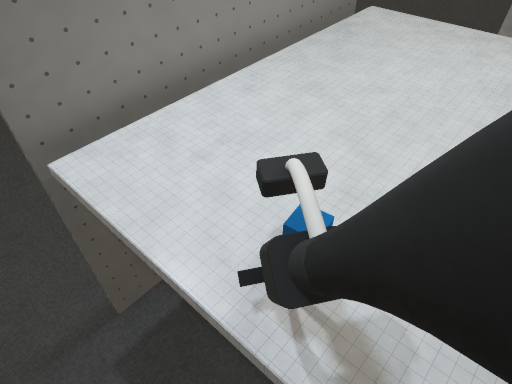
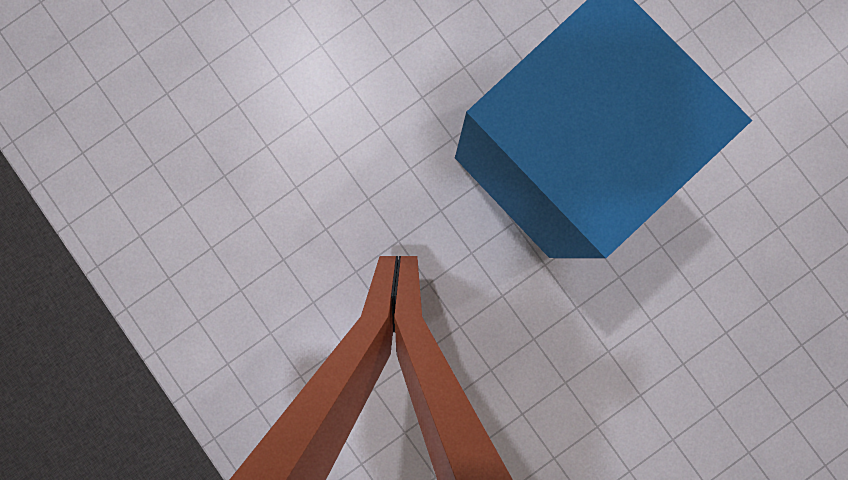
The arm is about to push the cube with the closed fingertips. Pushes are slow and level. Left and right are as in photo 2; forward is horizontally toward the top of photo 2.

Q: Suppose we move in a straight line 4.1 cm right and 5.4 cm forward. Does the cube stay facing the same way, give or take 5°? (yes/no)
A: no

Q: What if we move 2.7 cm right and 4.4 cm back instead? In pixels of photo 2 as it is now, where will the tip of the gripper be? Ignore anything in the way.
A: [483, 408]
